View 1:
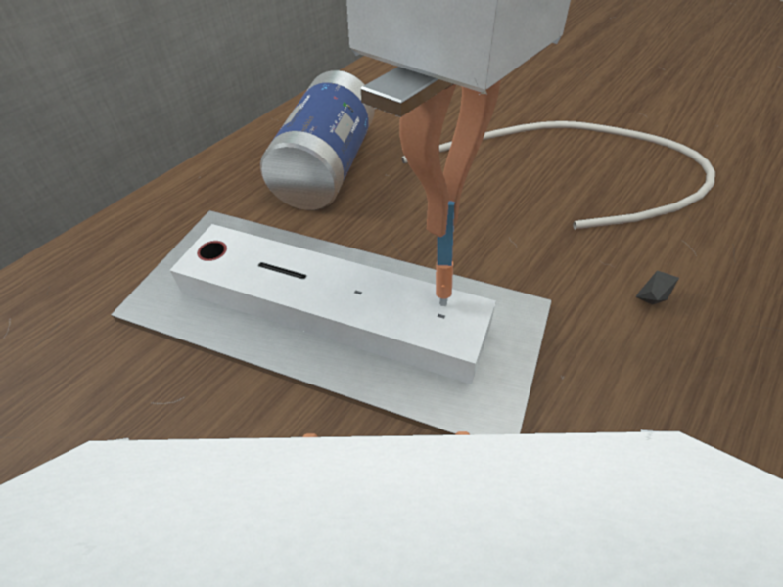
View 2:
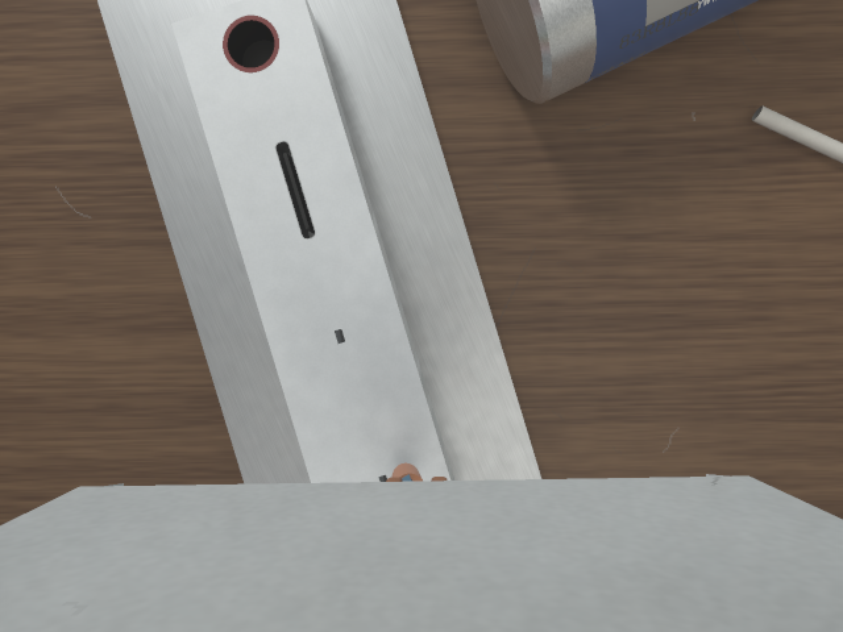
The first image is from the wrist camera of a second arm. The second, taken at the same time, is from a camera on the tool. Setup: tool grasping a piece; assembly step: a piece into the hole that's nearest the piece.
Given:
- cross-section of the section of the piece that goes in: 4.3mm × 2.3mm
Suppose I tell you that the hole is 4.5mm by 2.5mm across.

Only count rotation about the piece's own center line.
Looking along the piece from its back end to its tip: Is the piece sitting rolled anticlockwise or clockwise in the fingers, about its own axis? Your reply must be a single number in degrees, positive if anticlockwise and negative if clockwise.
30

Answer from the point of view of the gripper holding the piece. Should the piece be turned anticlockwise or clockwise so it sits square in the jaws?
Clockwise

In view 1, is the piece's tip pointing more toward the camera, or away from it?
Away

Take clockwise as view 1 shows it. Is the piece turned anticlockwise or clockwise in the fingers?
Anticlockwise
